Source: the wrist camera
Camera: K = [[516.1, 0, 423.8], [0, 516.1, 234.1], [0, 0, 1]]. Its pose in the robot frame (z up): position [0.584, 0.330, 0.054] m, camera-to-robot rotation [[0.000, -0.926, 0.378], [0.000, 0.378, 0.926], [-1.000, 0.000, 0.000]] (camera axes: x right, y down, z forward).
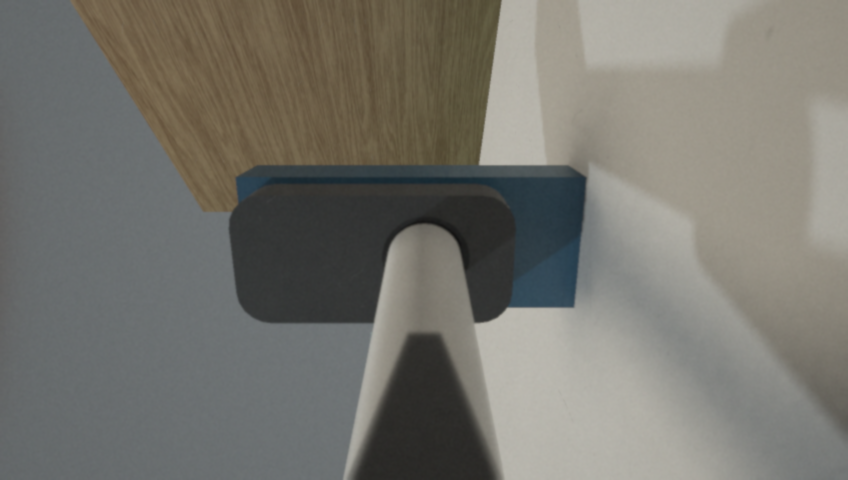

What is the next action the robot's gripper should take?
It's lined up and straight, so push it straight in.

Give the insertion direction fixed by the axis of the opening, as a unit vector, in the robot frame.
[0.64, 0.77, 0.00]

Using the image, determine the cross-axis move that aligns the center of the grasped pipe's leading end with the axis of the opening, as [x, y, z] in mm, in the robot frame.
[0.0, 0.0, -0.4]
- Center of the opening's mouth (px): [425, 258]
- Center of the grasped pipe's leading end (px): [424, 258]
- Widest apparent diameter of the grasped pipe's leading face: 72 px
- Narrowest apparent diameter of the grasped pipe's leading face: 67 px
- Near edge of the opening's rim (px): [425, 222]
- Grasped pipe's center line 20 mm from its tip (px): [424, 283]
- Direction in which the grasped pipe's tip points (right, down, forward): [0.00, -0.30, 0.95]

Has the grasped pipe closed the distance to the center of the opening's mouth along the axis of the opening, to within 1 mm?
Yes
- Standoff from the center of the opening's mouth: 0.2 mm
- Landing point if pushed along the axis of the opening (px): [424, 258]
